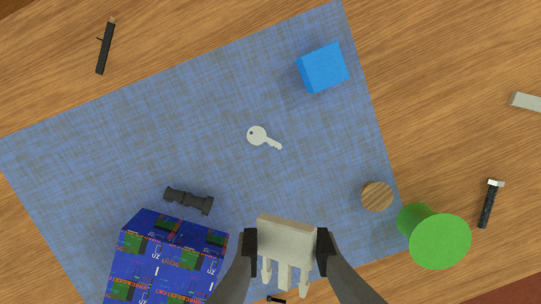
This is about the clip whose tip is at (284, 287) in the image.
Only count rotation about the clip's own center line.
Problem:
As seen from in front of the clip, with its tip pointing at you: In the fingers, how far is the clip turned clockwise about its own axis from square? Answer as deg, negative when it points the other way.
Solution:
-27
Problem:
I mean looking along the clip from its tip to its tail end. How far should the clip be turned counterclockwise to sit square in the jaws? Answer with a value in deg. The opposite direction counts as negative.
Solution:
-27
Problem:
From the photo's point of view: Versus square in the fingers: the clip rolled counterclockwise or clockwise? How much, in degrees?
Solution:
Clockwise, 27°
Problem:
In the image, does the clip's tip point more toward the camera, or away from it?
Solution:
Away
